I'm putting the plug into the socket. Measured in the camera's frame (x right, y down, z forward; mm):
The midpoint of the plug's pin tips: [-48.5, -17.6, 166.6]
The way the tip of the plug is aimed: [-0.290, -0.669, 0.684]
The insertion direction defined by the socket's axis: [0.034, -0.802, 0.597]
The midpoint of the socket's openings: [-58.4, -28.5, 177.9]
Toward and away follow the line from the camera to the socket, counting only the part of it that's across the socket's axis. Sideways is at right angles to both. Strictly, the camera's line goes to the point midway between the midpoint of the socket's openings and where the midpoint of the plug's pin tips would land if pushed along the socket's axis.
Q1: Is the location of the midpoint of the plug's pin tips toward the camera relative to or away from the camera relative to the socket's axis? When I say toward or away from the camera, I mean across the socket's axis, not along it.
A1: toward
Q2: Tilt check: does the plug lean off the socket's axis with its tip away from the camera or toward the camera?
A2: away
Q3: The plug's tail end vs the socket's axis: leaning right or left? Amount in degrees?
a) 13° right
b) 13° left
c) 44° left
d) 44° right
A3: a
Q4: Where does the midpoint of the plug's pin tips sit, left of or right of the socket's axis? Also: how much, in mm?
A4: right, 8.4 mm
